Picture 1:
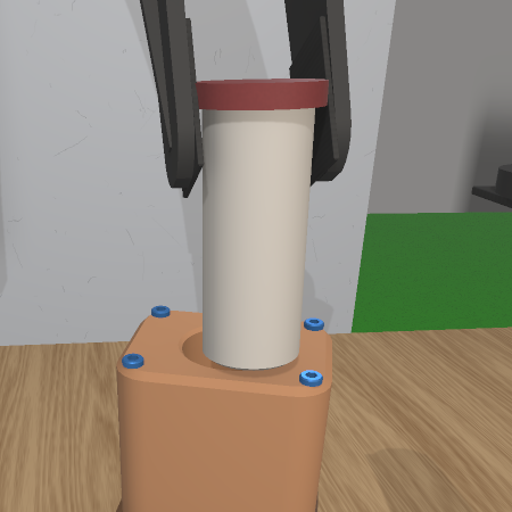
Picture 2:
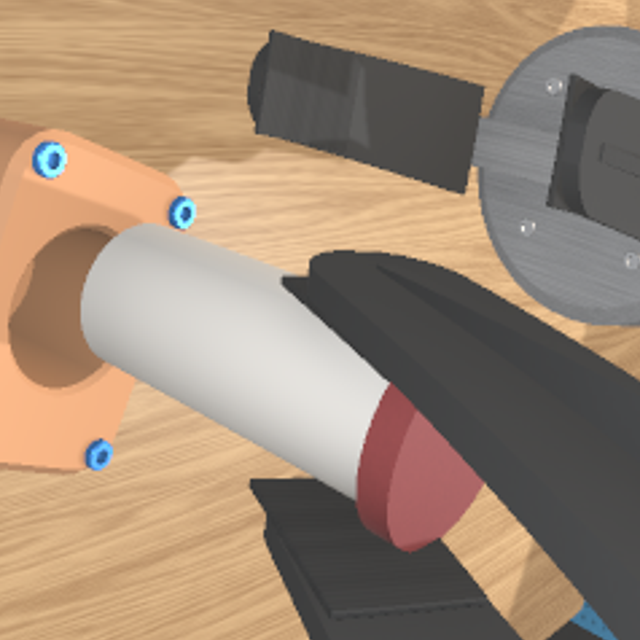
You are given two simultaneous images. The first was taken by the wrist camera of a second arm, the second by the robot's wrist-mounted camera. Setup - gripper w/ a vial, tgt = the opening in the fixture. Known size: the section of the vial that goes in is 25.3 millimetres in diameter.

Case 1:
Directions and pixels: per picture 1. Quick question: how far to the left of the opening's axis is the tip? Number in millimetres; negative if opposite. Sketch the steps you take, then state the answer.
Tip at [250, 352], opening at [232, 345]
Gap along the axis ≈ 2.7 mm
Pushed straight in, it lands at [249, 361]
Its miss has a component of 18.3 px right
Scale that way ≈ 3.69 px/mm
Offset = 18.3 / 3.69 = 5.0 mm
Answer: -5.0
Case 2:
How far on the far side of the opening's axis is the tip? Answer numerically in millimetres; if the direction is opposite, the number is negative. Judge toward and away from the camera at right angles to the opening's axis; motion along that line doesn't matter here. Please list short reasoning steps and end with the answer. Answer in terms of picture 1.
Picture 1: tip at [250, 352], opening at [232, 345]
Picture 2: tip at [134, 293], opening at [78, 311]
Let g be the gap along the axis, d the offset away from picture 1's camera, and s the offset to the right in picture 1
s ≈ 4.9 mm
In picture 1 it looks -1.7 mm out along the axis: 0.9 g + 0.44 d - 0.01 s = -1.7
In picture 2 it looks 7.7 mm out along the axis: 0.72 g - 0.69 d - 0.13 s = 7.7
Solving: g = 2.7 mm, d = -9.3 mm
Answer: -9.3
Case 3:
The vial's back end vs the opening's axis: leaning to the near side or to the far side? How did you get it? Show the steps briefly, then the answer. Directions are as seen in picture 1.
Tip at [250, 352]
50 mm back along its center line: [256, 154]
If it were straight, that would be at [262, 156]
The difference has a component of 2.3 px to the far side
At about 0.82 px/mm, that's 2.3 / 0.82 = 2.8 mm
Its back end leans asin(2.8 / 50) = 3° that way, so its tip points to the near side
Answer: far side
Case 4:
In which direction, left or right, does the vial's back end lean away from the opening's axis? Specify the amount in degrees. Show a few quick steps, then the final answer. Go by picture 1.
Tip at [250, 352]
50 mm back along its center line: [256, 154]
If it were straight, that would be at [262, 156]
The difference has a component of 6.0 px left
At about 4.37 px/mm, that's 6.0 / 4.37 = 1.4 mm
Its back end leans asin(1.4 / 50) = 2° that way, so its tip points right
Answer: 2° left
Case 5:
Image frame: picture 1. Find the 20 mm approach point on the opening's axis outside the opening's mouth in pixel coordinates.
[235, 277]
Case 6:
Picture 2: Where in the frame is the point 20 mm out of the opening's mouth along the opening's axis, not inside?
[163, 348]
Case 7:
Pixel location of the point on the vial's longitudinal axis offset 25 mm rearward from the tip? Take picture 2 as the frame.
[238, 341]
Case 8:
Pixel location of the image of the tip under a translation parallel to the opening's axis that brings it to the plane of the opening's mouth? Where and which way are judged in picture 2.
[123, 289]
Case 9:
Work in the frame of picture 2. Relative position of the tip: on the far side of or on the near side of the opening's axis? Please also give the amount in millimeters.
8.5 mm to the far side
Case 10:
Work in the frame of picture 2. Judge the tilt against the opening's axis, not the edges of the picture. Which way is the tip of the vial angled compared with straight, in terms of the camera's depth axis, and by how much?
Away from the camera, 3°
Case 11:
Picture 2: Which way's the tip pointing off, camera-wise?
Away from the camera.
